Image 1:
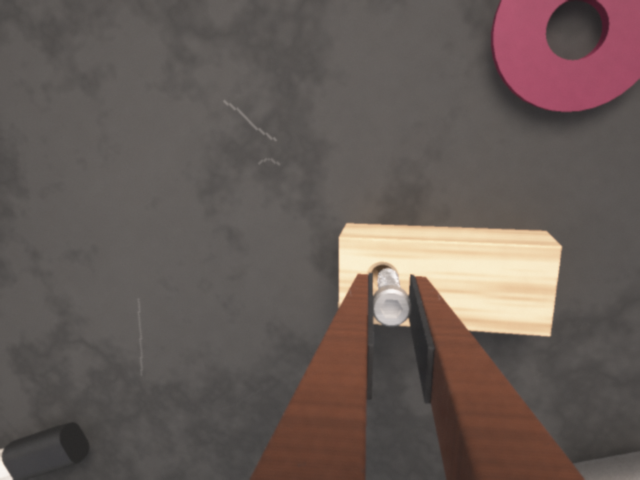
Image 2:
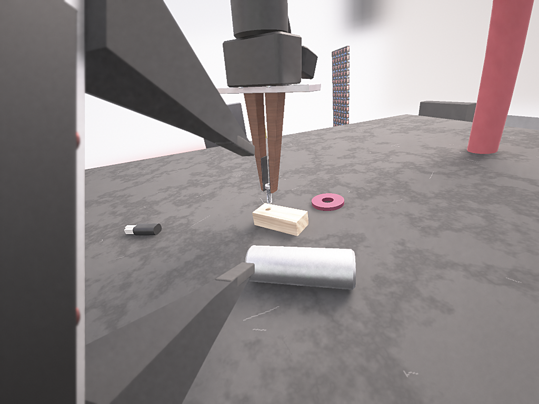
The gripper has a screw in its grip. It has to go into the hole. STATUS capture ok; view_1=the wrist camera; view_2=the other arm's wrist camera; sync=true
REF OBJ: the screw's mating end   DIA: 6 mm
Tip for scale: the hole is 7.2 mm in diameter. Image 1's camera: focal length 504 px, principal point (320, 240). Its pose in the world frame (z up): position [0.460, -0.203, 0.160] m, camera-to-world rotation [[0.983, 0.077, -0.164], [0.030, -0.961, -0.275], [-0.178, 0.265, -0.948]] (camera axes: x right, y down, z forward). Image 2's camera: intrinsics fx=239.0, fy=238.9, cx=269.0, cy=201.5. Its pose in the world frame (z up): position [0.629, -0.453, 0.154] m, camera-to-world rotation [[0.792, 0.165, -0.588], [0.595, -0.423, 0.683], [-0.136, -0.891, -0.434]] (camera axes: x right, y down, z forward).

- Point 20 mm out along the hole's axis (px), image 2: (265, 194)
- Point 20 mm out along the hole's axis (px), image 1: (377, 303)
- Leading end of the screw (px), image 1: (388, 278)
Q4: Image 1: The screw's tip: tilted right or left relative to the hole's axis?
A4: Left
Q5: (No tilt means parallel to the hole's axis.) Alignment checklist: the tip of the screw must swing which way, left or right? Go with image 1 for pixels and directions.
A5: right
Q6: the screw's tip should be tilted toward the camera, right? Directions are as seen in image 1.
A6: yes
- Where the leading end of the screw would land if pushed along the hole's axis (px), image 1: (389, 269)
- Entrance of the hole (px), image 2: (267, 208)
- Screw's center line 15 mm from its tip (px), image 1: (390, 296)
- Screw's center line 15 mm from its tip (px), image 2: (268, 191)
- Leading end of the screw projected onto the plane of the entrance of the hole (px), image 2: (270, 207)
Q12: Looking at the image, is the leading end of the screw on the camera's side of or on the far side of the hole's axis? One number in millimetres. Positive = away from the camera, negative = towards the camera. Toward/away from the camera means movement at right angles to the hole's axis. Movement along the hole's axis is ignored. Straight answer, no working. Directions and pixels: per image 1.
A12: -2.9
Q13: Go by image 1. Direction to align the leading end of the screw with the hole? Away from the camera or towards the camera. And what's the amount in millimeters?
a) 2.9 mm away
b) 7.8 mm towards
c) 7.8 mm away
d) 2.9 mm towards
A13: a
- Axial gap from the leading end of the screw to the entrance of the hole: 7.9 mm
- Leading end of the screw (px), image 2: (269, 202)
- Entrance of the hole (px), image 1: (382, 277)
